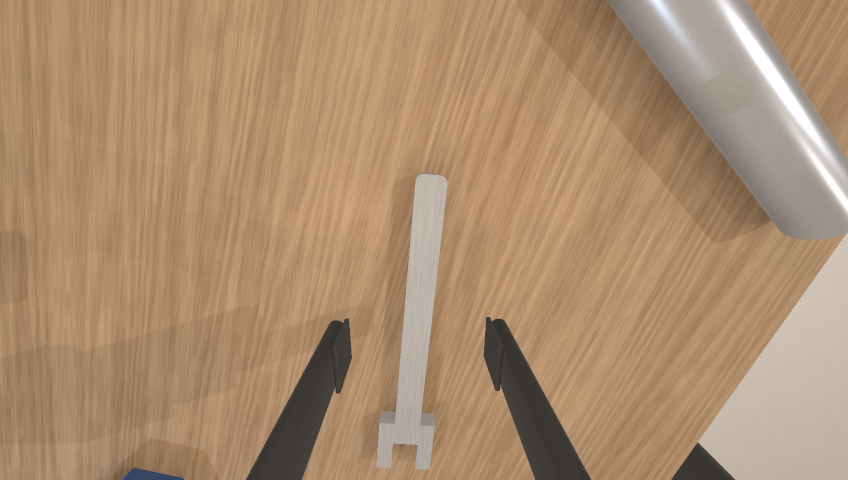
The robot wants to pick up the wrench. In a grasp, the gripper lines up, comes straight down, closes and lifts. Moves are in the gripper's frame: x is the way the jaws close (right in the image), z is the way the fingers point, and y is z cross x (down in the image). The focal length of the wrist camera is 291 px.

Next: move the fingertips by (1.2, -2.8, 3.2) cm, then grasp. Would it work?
No
